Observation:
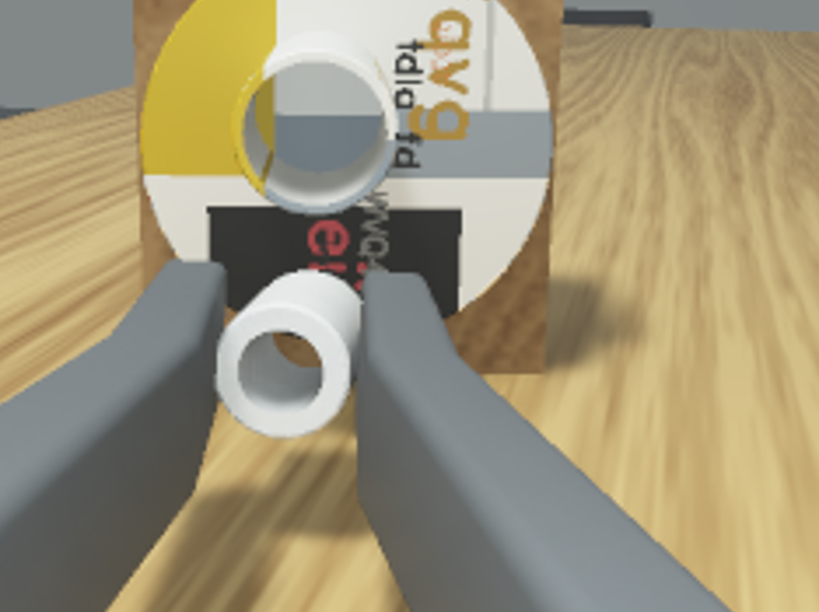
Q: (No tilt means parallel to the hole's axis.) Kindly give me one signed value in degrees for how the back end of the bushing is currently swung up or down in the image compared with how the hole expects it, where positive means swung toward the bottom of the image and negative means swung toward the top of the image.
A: -6°

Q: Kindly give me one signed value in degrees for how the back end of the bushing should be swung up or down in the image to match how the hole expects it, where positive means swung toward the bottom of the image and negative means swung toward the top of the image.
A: +6°

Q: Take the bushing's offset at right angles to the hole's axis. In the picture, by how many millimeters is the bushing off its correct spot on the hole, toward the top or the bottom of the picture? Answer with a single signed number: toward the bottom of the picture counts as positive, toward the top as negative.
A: +27.6 mm

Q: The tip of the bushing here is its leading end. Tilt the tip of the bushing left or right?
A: Left

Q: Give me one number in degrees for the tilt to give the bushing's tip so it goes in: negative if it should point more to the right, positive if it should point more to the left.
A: +7°

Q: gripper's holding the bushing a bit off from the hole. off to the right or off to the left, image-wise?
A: to the left

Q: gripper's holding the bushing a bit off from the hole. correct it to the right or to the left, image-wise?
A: to the right

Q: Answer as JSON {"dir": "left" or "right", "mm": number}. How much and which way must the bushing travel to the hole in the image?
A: {"dir": "right", "mm": 0.9}
